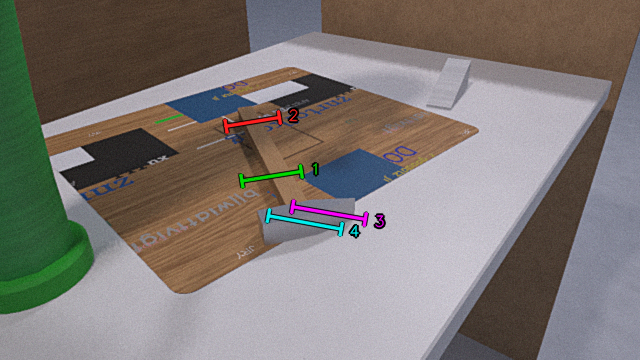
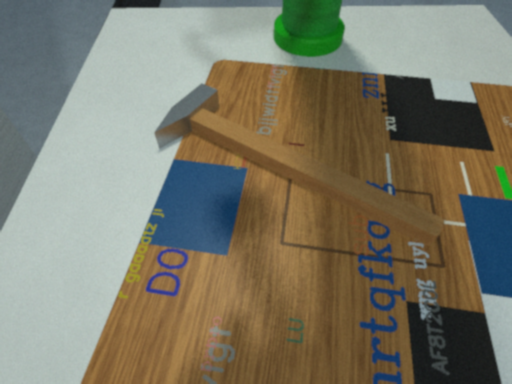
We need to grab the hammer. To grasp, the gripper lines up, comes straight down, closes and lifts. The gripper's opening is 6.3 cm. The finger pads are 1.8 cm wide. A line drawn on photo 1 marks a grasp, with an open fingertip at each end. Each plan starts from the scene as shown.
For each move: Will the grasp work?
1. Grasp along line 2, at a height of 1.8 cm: No
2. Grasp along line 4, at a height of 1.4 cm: No
